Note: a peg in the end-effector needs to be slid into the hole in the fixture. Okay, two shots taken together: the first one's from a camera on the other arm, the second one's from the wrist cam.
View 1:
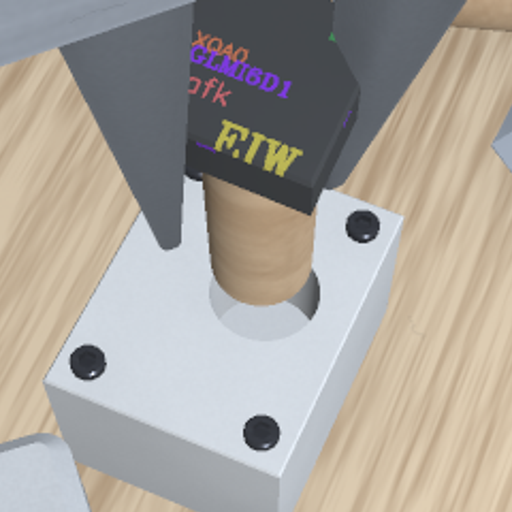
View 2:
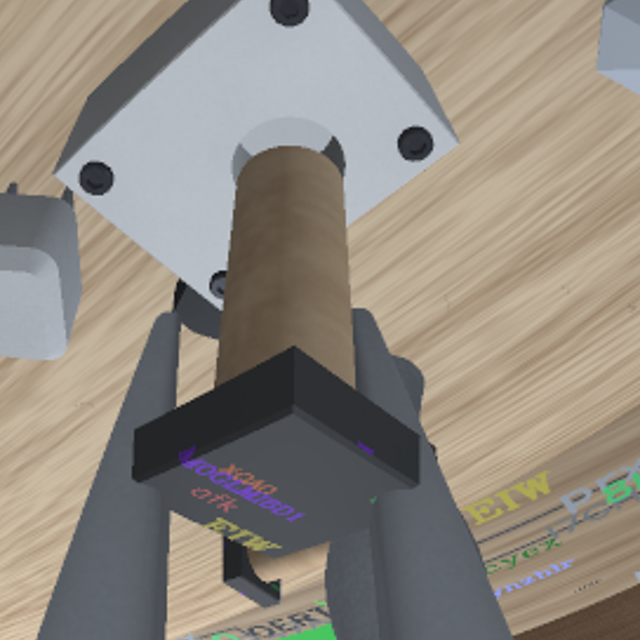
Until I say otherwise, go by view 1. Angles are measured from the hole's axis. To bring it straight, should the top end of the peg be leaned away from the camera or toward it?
Lean it 7.3 degrees away from the camera.
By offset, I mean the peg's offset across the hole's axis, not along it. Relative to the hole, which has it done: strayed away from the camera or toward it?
away
